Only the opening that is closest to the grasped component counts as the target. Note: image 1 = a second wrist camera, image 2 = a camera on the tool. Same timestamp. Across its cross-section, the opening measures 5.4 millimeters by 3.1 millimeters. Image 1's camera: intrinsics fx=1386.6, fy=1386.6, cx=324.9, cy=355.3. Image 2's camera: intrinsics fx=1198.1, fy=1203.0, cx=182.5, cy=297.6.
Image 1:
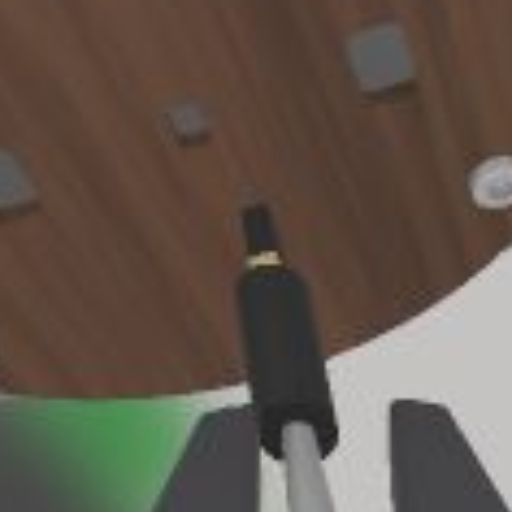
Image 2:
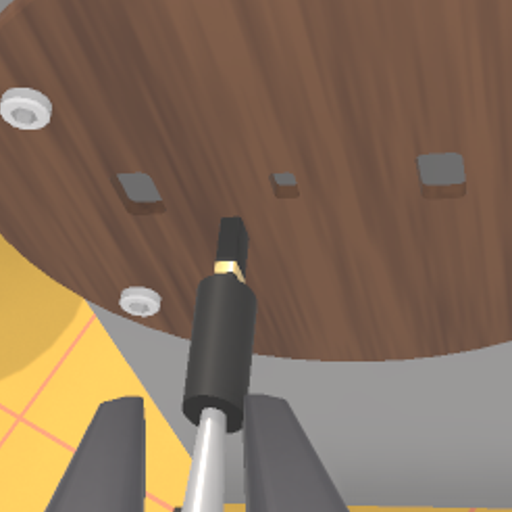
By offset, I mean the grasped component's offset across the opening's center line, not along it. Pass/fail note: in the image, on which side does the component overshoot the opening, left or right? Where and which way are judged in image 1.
Right
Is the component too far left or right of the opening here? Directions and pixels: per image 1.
right
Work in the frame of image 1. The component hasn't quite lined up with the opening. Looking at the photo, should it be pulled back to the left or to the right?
It should be pulled back to the left.
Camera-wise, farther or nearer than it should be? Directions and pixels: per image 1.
Farther
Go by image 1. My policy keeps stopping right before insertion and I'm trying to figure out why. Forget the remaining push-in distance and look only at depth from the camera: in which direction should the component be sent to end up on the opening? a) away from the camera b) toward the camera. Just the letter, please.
b
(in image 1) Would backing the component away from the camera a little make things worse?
Yes
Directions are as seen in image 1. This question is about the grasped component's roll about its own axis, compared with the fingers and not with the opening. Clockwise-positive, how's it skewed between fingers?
-14°
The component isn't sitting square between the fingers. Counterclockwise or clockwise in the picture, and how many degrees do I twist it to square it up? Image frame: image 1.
Clockwise, 14°
